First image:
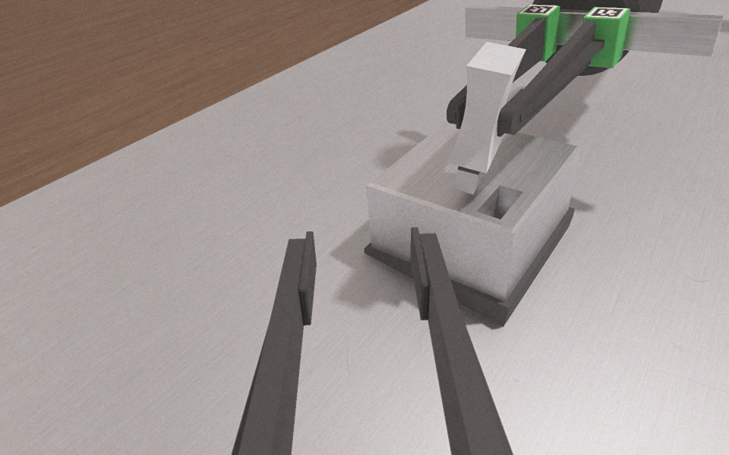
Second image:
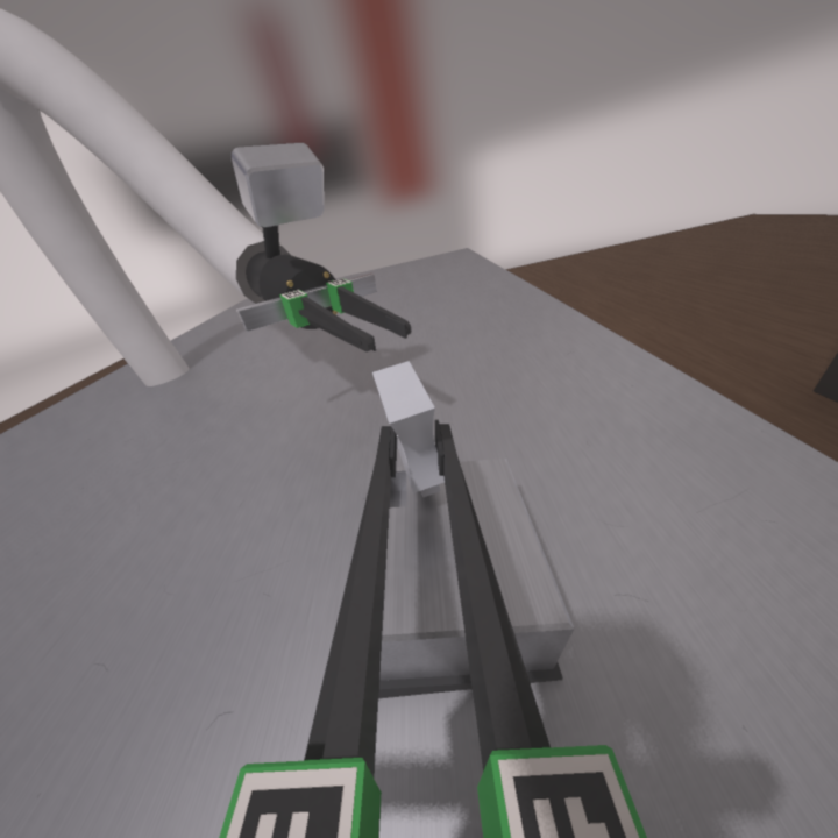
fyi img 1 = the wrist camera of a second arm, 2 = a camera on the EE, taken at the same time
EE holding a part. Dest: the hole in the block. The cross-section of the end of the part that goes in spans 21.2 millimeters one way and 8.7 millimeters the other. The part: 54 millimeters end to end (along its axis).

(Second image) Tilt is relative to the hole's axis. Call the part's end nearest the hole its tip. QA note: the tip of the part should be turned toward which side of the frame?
Left
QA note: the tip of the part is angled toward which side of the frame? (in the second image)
Right
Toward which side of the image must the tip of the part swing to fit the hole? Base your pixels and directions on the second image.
Left
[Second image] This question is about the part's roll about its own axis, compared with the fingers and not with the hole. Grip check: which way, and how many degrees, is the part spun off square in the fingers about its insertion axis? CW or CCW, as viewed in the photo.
CCW 14°
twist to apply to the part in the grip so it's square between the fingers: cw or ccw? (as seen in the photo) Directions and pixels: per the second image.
cw
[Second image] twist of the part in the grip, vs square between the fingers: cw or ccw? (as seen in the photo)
ccw
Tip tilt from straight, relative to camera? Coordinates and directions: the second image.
5° away from the camera.
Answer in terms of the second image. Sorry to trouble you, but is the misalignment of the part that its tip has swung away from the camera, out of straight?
Yes
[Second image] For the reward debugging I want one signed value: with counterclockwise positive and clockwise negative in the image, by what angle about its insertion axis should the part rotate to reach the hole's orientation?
-13°
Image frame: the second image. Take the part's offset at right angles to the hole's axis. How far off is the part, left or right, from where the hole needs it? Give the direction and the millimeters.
15.0 mm right
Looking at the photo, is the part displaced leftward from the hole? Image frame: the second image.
No
